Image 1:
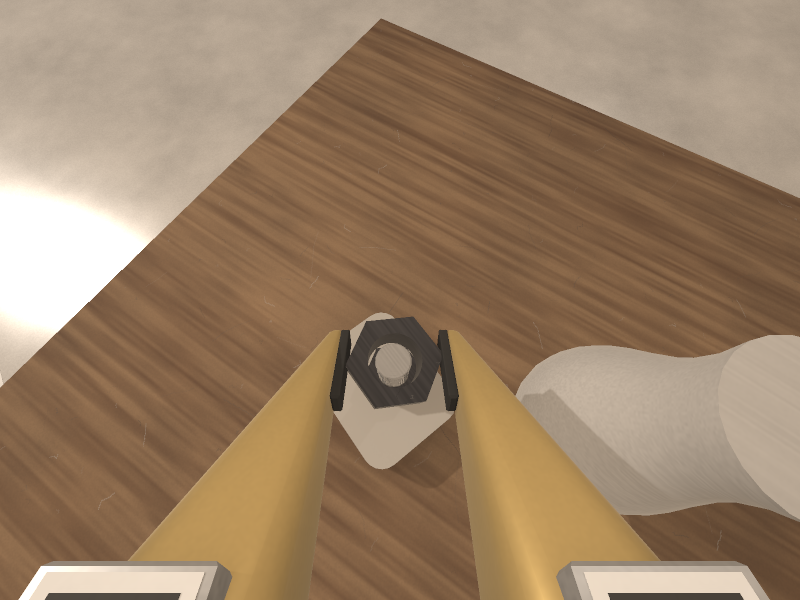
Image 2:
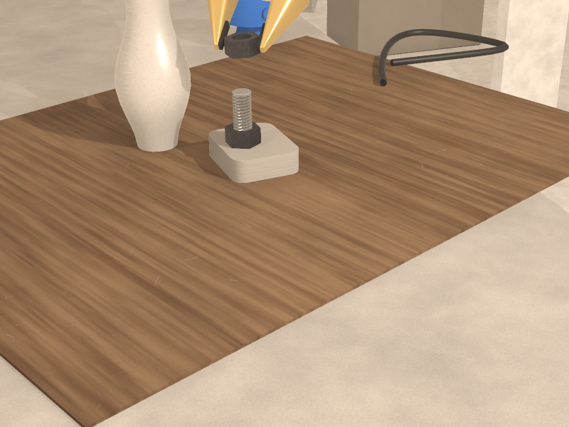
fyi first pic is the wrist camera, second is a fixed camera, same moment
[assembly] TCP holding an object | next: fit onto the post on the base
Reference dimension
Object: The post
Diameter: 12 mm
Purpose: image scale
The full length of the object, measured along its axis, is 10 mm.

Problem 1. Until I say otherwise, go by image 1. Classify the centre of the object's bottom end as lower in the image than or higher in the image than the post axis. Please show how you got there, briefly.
Leading end at (392, 366), post at (393, 360)
Gap along the axis ≈ 21.7 mm
Pushed straight on, it lands at (392, 377)
Its miss has a component of 16.6 px toward the bottom of the picture
Scale that way ≈ 3.17 px/mm
Offset = 16.6 / 3.17 = 5.2 mm
Answer: Lower
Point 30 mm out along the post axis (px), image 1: (392, 338)
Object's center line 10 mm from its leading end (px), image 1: (395, 360)
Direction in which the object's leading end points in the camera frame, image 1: [-0.07, 0.33, 0.94]
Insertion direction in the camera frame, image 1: [0.00, 0.33, 0.94]
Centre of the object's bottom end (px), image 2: (243, 53)
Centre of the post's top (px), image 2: (241, 91)
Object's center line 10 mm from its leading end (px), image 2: (241, 37)
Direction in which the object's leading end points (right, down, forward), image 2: [0.08, 0.90, 0.43]
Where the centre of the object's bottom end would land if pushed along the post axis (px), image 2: (244, 88)
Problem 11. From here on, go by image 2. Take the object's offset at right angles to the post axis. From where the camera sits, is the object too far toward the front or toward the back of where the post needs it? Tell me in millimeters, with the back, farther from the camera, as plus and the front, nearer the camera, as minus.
+4.9 mm
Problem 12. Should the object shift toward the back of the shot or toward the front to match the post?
Toward the front
